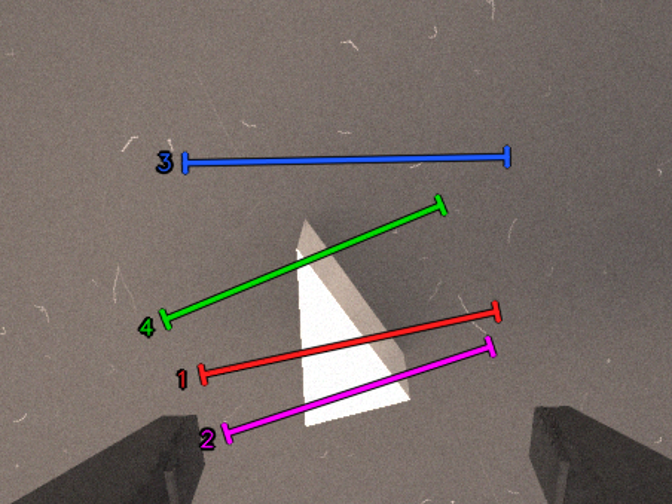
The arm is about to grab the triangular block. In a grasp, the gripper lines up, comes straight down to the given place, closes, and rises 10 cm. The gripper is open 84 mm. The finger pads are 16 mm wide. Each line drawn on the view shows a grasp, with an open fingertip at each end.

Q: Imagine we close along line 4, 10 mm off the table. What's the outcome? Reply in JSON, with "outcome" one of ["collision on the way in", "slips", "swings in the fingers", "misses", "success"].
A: {"outcome": "success"}
